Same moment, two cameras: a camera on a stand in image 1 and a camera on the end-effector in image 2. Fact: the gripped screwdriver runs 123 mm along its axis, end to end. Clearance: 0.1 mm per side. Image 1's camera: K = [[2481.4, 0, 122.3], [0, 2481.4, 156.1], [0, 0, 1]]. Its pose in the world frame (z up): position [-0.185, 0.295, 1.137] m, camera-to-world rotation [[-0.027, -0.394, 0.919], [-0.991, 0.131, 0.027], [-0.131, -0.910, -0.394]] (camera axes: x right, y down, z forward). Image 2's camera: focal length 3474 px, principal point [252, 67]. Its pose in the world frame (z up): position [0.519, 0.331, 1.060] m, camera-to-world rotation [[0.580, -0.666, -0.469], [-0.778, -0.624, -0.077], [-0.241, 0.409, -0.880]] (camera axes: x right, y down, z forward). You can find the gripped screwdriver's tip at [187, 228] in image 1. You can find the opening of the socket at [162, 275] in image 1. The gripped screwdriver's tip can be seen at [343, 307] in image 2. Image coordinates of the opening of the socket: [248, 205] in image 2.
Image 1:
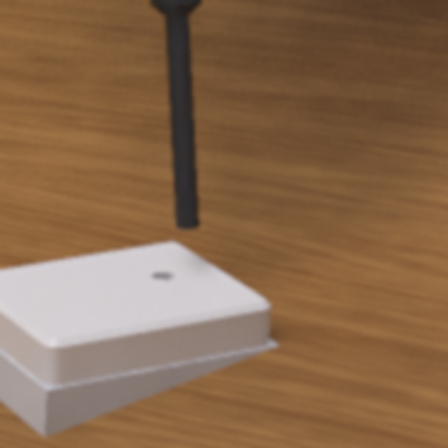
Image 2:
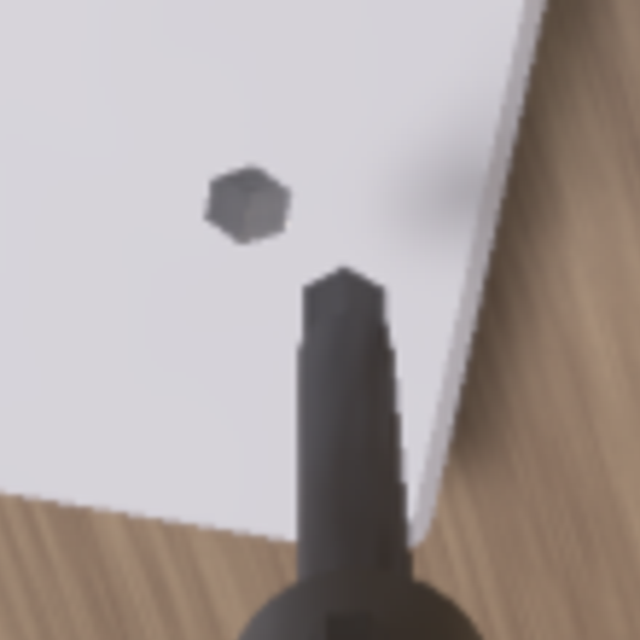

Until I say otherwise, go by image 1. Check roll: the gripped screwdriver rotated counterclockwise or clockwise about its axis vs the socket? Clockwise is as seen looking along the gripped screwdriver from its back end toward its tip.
counterclockwise
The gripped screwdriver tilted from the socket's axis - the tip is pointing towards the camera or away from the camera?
towards
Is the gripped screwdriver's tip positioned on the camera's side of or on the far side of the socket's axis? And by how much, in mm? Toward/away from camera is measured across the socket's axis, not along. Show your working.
Image 1: tip at [187, 228], socket at [162, 275]
Image 2: tip at [343, 307], socket at [248, 205]
Let g be the gap along the axis, d the offset away from image 1's camera, and s the offset to the right in image 1
s ≈ 6.0 mm
In image 1 it looks 12.7 mm out along the axis: 0.93 g + 0.36 d = 12.7
In image 2 it looks 5.9 mm out along the axis: 0.49 g - 0.73 d + 0.48 s = 5.9
Solving: g = 12.1 mm, d = 4.0 mm
Answer: far side, 4.0 mm
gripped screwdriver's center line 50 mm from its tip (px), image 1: [178, 37]
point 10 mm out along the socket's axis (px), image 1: [164, 240]
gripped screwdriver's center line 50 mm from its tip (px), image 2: [357, 619]
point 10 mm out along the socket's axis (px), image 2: [238, 277]
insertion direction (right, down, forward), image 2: [0.06, -0.45, 0.89]
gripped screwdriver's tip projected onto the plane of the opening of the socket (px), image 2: [350, 219]
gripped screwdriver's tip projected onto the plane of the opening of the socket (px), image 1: [186, 271]
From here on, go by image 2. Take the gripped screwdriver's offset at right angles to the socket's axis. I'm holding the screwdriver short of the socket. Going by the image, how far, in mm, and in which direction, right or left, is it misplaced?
7.2 mm, right
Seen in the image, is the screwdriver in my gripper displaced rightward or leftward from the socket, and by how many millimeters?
Rightward, 7.2 mm
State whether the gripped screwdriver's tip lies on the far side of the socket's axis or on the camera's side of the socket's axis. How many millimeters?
far side, 0.3 mm
